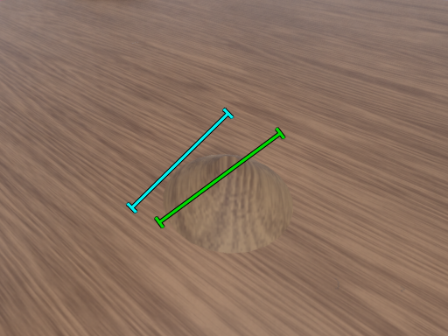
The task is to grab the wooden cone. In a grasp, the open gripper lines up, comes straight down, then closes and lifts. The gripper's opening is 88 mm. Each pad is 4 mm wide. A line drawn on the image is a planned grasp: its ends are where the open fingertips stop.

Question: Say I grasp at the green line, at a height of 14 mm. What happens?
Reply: It slips out of the fingers as they lift.
